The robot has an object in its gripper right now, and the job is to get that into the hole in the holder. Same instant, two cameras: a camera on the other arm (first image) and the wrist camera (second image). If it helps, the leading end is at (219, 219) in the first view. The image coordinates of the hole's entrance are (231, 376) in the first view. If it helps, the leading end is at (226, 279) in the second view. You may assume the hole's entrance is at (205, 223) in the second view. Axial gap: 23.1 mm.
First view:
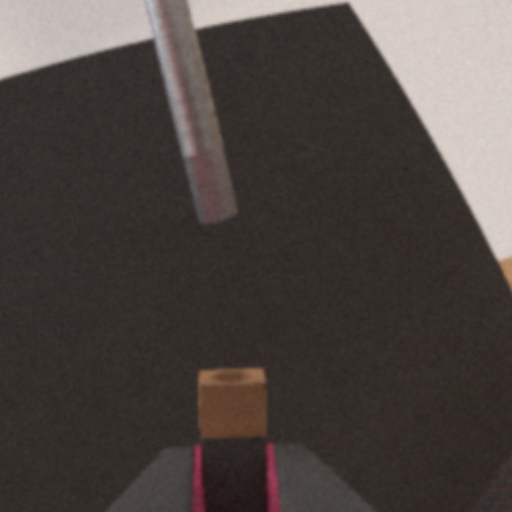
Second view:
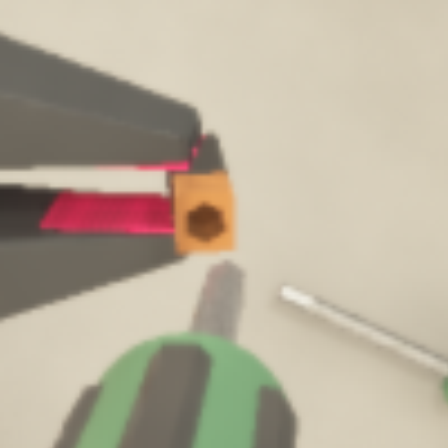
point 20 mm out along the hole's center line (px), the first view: (226, 240)
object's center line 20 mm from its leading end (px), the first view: (186, 84)
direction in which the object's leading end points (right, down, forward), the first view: [0.22, 0.91, 0.35]
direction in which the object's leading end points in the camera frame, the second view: [0.13, -0.23, 0.96]
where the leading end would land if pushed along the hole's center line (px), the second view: (211, 216)
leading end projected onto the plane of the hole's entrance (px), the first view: (224, 375)
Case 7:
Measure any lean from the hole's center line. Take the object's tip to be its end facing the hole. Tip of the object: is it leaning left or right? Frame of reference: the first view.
Right.
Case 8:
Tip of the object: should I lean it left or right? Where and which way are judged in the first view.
Left.
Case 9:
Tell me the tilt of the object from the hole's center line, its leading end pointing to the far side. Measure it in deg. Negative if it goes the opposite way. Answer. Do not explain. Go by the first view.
8.3
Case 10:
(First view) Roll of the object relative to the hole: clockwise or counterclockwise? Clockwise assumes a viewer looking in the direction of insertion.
clockwise
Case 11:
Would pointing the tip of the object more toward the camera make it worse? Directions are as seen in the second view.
No
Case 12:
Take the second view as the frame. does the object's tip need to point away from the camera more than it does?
no
